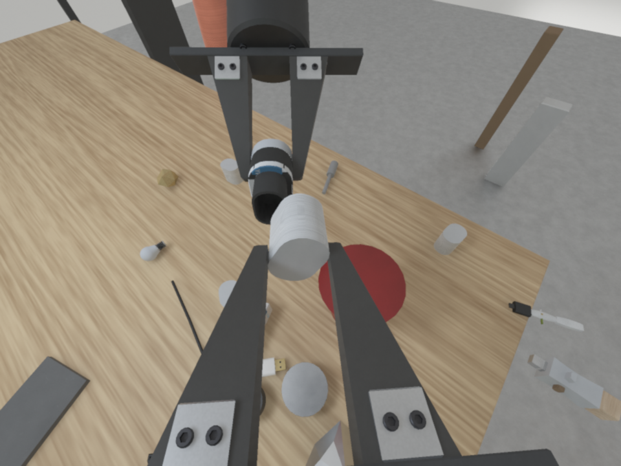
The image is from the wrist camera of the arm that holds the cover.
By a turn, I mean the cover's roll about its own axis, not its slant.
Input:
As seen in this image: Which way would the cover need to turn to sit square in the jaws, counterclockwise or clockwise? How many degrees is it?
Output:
Counterclockwise, 30°

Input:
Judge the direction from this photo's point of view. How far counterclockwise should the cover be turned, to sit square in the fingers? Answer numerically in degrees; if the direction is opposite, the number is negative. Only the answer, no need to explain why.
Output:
30

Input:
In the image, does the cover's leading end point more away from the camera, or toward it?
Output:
Away
